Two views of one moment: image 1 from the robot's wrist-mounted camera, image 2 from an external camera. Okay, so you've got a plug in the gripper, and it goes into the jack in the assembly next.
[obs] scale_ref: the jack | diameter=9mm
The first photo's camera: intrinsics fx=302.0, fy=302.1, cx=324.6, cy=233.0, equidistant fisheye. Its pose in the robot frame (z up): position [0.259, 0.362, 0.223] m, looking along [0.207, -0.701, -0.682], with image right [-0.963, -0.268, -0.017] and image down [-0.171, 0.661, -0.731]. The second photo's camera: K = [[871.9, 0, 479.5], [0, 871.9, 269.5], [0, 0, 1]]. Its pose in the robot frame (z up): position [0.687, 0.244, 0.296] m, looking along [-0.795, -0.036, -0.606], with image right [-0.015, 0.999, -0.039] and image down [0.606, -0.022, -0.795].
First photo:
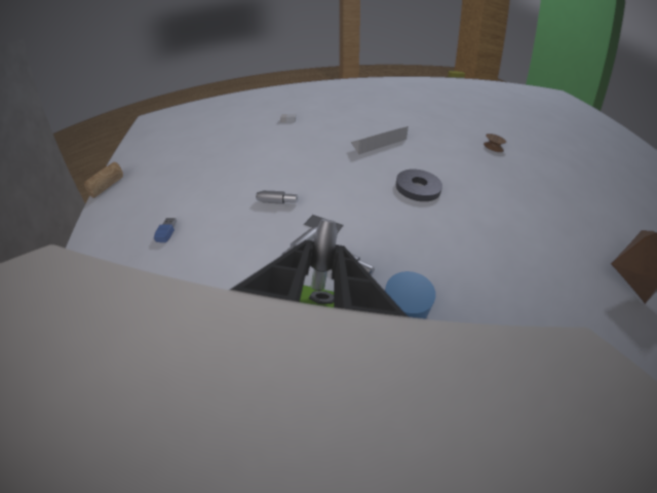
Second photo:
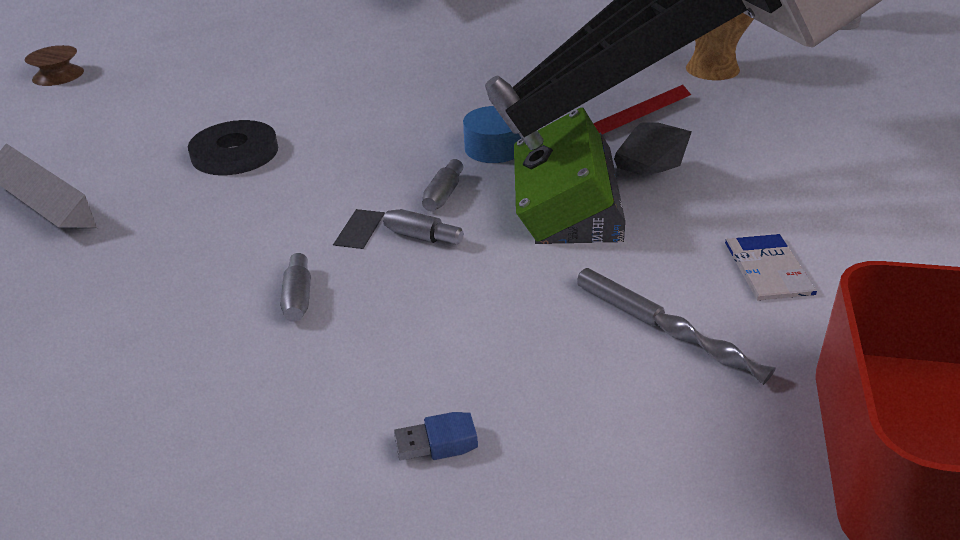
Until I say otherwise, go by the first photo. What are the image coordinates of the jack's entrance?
(322, 296)

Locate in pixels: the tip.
(317, 288)

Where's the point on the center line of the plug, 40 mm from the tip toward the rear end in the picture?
(327, 224)

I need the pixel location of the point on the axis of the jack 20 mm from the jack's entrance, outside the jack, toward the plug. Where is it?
(326, 266)

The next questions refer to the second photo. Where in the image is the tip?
(537, 145)

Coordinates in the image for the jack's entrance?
(536, 155)

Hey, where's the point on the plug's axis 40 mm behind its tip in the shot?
(494, 84)

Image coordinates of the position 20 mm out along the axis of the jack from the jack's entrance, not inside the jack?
(516, 126)

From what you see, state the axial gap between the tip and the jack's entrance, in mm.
6.2 mm

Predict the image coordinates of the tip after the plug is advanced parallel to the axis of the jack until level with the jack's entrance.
(543, 154)

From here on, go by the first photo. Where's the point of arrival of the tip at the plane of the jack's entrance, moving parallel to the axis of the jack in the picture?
(316, 297)

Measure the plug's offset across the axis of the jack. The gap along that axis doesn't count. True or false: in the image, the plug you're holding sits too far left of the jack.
True

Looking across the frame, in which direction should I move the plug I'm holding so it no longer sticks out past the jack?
To the right.

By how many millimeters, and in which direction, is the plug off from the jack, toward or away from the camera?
3.4 mm toward the camera

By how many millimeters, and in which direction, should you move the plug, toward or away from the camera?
3.4 mm away from the camera

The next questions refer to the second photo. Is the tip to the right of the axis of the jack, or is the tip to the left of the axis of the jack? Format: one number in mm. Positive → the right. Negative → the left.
3.3

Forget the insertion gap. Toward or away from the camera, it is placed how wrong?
Too much toward the camera
